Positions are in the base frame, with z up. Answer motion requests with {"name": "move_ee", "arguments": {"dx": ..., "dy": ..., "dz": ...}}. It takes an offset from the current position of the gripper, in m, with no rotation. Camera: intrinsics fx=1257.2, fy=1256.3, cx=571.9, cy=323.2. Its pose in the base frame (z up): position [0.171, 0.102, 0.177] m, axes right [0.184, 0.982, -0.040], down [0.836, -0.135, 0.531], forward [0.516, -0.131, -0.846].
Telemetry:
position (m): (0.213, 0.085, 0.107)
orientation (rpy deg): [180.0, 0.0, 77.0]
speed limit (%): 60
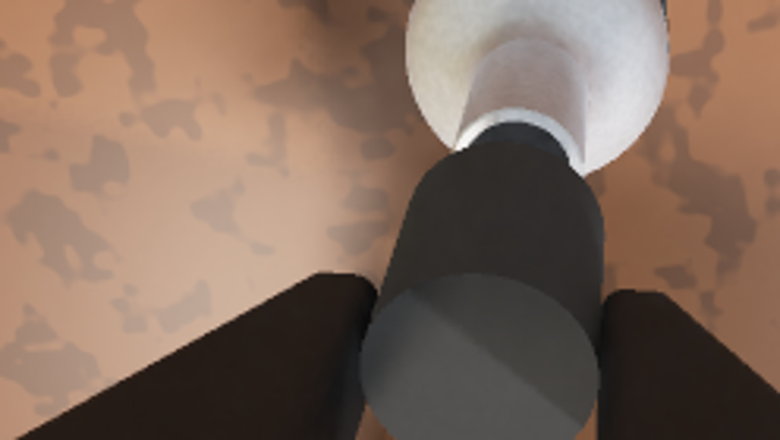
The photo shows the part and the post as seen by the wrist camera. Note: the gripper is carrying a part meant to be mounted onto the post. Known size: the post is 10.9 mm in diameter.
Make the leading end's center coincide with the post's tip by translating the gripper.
{"name": "move_ee", "arguments": {"dx": 0.000, "dy": 0.000, "dz": -0.010}}

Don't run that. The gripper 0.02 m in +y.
{"name": "move_ee", "arguments": {"dx": 0.000, "dy": 0.020, "dz": 0.000}}
